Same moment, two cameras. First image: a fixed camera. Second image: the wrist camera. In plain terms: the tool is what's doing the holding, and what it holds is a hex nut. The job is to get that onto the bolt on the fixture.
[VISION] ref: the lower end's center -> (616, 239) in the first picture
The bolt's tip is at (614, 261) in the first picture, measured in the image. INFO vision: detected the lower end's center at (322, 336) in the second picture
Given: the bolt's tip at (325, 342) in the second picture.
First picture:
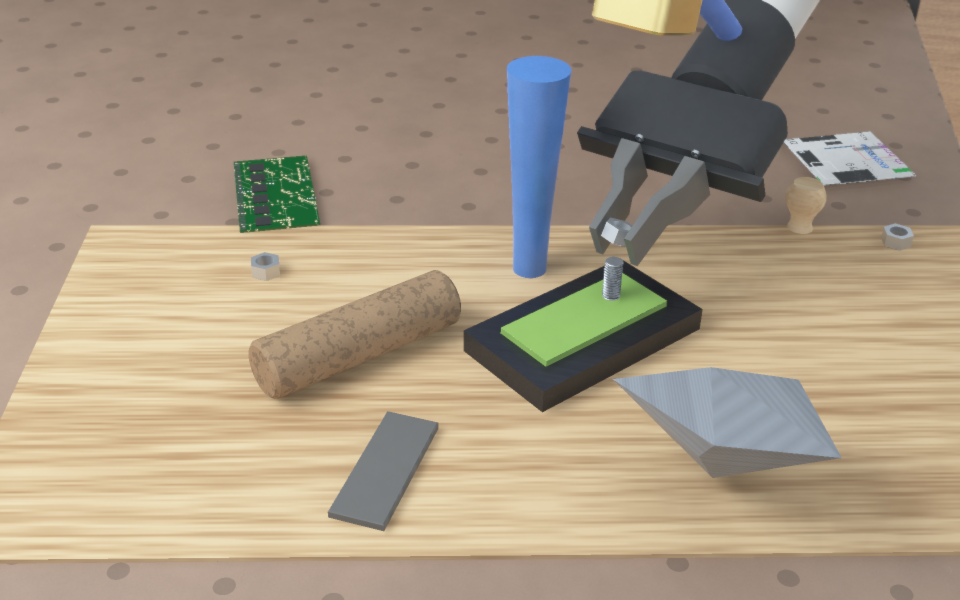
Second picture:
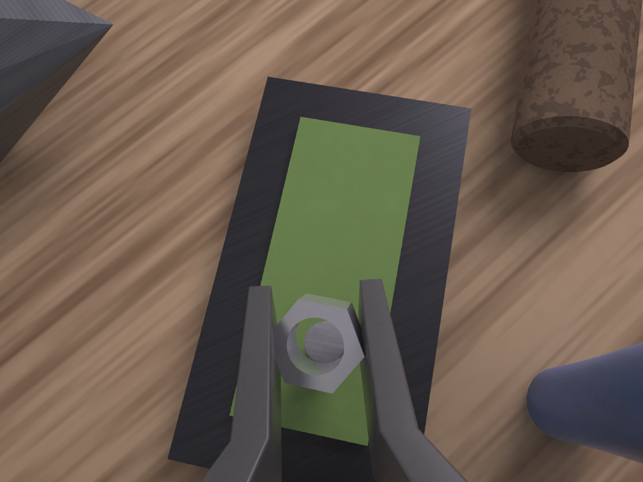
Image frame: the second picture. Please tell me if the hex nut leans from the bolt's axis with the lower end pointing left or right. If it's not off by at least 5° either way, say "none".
right
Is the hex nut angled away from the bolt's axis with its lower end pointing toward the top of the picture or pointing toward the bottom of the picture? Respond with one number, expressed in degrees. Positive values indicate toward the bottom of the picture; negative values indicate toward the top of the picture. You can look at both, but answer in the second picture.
-19
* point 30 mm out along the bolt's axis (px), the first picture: (619, 212)
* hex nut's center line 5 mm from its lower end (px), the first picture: (620, 231)
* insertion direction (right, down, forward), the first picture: [-0.02, 0.82, 0.57]
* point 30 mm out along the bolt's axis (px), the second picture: (318, 324)
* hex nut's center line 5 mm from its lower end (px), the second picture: (318, 342)
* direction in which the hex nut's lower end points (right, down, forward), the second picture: [0.16, -0.04, 0.99]
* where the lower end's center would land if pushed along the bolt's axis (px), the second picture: (325, 343)
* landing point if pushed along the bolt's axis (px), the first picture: (614, 261)
